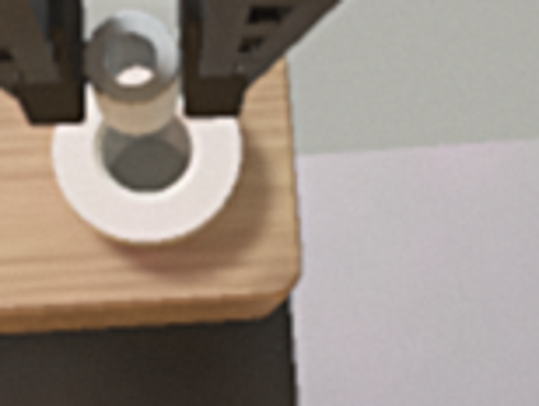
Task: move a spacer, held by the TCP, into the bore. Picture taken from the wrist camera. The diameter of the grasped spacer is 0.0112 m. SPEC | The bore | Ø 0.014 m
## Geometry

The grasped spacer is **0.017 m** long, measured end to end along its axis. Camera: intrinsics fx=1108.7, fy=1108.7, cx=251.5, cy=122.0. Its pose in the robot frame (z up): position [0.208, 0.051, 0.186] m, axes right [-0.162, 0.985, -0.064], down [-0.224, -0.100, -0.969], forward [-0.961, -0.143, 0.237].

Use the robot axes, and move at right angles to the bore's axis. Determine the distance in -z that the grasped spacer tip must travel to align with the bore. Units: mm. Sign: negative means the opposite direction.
2.3

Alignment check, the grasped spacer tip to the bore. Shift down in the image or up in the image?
Down

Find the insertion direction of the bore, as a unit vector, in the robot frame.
[-0.97, -0.23, 0.00]

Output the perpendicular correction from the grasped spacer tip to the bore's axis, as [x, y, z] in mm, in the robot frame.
[-0.1, 0.6, -2.3]

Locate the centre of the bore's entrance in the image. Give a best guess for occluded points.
[147, 147]

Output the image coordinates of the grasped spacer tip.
[137, 91]

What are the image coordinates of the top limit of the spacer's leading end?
[138, 50]

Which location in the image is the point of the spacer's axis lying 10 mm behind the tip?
[133, 72]

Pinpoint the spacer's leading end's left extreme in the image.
[93, 91]

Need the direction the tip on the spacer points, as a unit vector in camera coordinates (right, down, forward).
[-0.06, 0.20, 0.98]

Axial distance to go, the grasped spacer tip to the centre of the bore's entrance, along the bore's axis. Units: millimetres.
Unclear from nearly end-on: about 20 to 37 mm. A look from the side would help.

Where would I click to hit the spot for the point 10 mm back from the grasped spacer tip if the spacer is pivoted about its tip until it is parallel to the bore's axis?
[134, 69]

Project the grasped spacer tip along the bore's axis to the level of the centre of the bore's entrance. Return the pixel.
[142, 132]

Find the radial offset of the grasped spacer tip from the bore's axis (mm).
2.4
